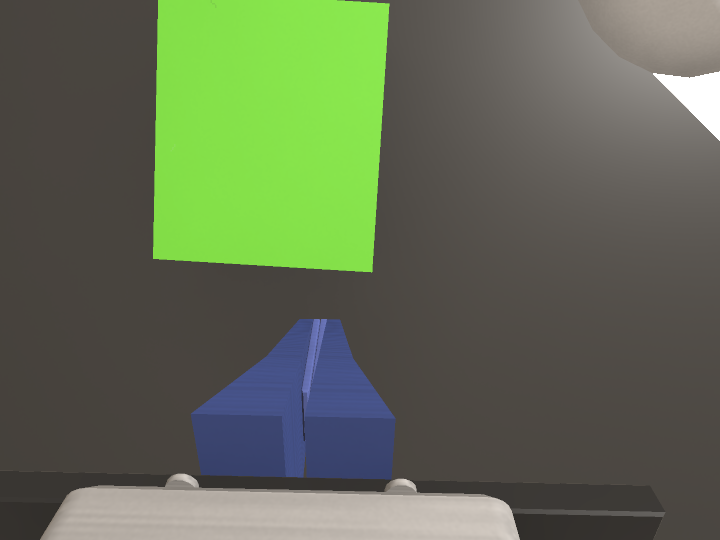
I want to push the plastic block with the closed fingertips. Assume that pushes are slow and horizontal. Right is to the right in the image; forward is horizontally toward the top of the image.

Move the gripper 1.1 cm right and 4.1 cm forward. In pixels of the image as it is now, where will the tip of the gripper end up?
(363, 182)

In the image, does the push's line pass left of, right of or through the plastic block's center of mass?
Right of it

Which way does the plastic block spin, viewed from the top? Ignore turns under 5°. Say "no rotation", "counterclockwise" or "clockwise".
counterclockwise

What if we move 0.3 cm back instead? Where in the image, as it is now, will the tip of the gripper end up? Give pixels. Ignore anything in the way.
(320, 353)
